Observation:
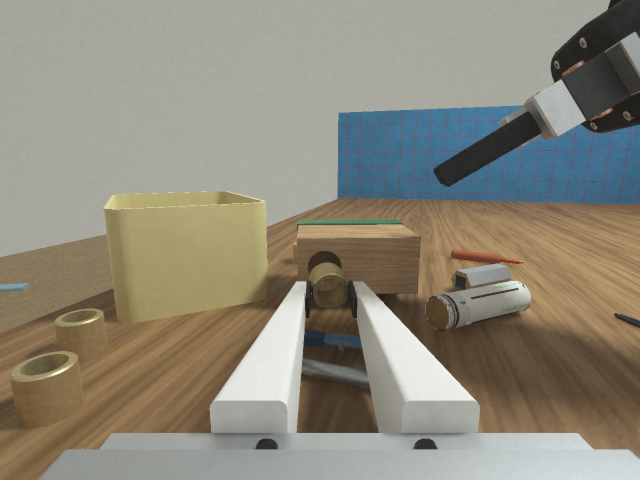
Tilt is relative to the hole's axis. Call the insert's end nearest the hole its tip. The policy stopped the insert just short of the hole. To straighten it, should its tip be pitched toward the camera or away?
Its tip should be pitched away from the camera.
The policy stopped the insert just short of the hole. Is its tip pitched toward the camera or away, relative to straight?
Its tip is pitched toward the camera.
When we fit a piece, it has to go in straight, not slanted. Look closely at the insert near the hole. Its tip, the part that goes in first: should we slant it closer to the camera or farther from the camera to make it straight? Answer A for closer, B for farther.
B
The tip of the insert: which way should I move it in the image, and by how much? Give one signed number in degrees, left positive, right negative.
-3.7°
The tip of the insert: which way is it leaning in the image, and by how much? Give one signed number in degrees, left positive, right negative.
3.7°
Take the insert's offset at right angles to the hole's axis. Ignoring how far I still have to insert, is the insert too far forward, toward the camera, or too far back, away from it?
It's too far back.
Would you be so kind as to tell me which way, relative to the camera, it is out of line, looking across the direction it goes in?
Away from the camera
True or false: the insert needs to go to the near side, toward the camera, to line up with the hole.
True
